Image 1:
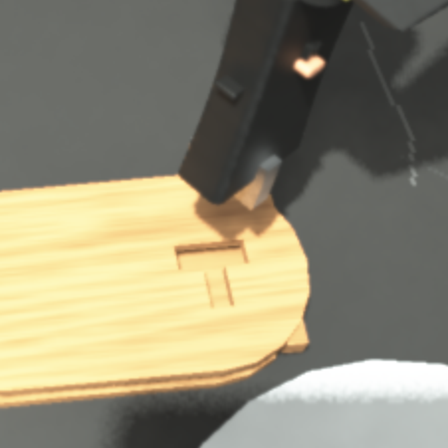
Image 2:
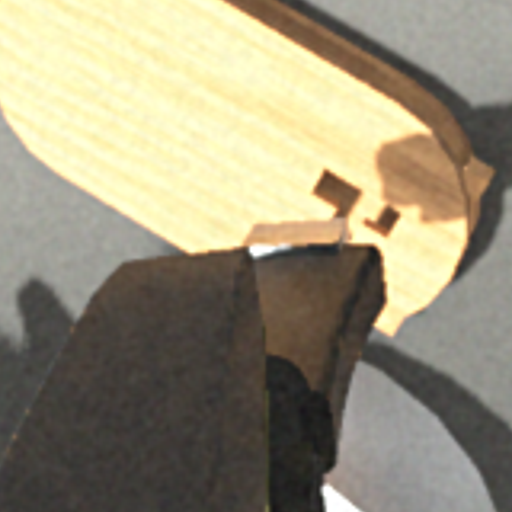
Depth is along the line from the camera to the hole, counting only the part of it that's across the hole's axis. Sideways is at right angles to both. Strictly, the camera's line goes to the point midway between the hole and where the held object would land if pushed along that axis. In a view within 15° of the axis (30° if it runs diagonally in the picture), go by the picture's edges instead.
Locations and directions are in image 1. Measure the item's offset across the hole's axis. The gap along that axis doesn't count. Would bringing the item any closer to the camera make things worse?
No
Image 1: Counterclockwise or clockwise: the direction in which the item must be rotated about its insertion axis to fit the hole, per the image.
clockwise
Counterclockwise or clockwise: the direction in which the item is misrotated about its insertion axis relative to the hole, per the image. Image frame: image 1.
counterclockwise
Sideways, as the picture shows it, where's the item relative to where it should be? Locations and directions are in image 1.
Too far left
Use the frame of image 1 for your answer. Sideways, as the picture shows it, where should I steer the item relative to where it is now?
Further right
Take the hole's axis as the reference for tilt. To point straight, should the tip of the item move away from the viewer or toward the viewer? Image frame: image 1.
away
